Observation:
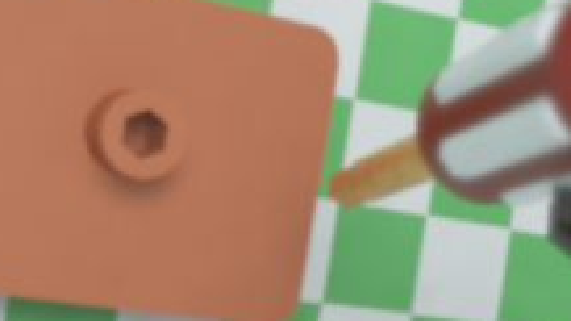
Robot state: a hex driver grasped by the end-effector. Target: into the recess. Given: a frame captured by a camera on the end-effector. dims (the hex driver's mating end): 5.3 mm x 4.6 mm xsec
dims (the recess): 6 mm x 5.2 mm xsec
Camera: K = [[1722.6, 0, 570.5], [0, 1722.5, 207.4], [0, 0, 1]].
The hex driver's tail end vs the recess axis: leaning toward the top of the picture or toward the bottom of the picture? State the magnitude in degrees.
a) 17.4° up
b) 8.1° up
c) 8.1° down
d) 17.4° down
b
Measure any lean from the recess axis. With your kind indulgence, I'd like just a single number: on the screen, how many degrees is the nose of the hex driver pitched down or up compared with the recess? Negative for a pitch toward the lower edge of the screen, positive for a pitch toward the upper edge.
-8.1°
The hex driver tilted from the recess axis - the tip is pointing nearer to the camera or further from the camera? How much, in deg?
further, 12.4°
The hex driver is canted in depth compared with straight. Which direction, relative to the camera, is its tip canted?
Away from the camera
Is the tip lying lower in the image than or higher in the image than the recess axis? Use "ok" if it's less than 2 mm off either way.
lower
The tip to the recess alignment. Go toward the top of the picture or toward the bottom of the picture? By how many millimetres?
up, 4.0 mm
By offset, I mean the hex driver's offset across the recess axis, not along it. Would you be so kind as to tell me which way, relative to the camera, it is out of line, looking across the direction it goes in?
Away from the camera
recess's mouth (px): (145, 134)
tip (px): (347, 188)
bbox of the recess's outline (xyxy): [121, 109, 168, 158]
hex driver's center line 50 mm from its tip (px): (484, 131)
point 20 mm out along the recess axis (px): (213, 139)
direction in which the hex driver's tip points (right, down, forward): [-0.38, 0.10, 0.92]
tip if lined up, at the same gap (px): (150, 134)
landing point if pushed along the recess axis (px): (340, 187)
